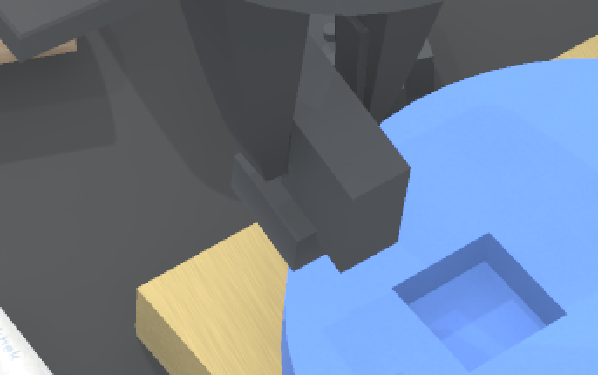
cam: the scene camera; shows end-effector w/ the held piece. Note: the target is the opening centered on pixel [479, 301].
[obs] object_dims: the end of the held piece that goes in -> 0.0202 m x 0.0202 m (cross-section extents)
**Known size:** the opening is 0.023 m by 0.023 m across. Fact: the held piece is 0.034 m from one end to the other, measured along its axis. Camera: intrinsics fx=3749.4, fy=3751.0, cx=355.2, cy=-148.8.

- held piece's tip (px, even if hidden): (308,206)
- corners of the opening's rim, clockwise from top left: (391,288), (489,232), (567,314), (469,372)
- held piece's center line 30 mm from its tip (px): (321,118)
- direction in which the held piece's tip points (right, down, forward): [-0.08, 0.58, 0.81]
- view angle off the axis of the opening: 37.9°
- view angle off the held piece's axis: 30.4°
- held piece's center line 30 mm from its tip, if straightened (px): (318,96)
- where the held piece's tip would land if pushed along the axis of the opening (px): (301,296)

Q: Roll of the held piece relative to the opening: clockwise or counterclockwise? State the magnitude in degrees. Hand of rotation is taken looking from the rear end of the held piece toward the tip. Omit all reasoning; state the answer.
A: clockwise, 2.8°

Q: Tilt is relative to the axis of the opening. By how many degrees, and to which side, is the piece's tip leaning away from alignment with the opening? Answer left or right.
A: 1.9 degrees, left

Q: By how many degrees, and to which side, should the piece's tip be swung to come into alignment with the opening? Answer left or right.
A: 1.9 degrees, right

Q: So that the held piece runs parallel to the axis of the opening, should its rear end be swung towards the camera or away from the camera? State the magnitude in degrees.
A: away, 8.6°

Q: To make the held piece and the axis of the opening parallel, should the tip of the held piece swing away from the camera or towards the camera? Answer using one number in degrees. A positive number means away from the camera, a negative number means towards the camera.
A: -8.6

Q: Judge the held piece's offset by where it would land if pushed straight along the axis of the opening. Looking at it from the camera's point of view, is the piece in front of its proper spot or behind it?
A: front

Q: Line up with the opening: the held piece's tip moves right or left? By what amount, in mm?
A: right, 32 mm
